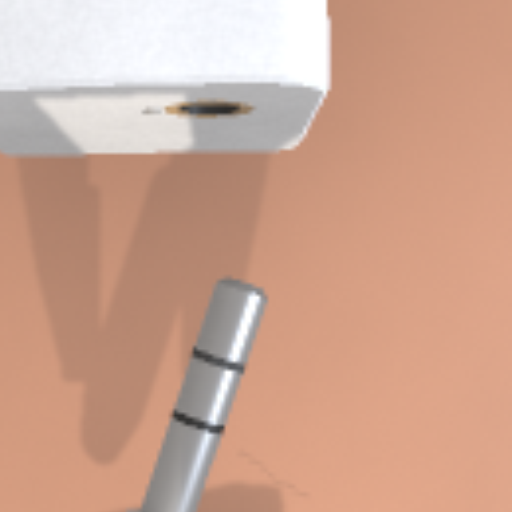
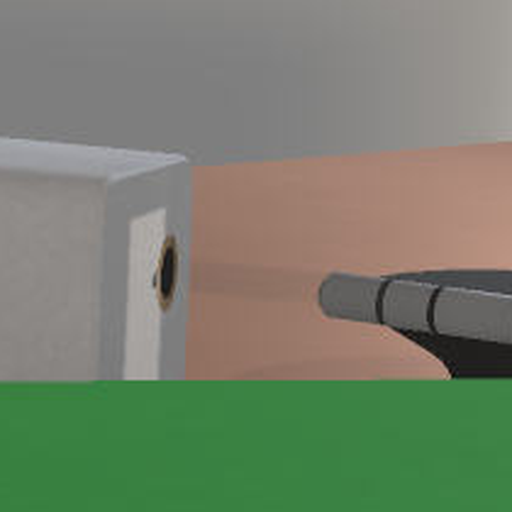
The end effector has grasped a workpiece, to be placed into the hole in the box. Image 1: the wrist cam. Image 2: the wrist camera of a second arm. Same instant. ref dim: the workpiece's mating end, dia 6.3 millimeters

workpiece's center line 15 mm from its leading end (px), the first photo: (203, 404)
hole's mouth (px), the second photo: (167, 273)
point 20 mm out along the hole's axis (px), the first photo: (210, 281)

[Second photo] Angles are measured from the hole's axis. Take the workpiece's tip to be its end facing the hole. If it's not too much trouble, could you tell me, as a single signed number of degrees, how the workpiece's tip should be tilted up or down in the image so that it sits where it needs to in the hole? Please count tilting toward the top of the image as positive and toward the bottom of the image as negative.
-3°

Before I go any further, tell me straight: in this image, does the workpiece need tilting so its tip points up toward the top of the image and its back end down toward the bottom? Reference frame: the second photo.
No
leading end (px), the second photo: (326, 293)

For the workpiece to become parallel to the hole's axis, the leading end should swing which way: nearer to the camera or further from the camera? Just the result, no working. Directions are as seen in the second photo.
nearer
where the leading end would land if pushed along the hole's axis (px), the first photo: (243, 111)
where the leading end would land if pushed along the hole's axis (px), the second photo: (174, 280)
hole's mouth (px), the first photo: (209, 109)

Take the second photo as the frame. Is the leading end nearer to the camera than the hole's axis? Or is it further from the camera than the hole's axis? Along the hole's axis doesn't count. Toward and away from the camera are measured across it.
further

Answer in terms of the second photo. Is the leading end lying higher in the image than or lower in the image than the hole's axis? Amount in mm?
lower, 0.9 mm

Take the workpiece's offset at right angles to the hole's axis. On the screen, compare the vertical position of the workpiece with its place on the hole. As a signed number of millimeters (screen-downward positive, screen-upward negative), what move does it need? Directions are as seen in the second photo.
-0.9 mm
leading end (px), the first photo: (244, 283)
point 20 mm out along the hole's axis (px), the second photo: (320, 286)
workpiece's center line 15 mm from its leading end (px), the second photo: (427, 307)
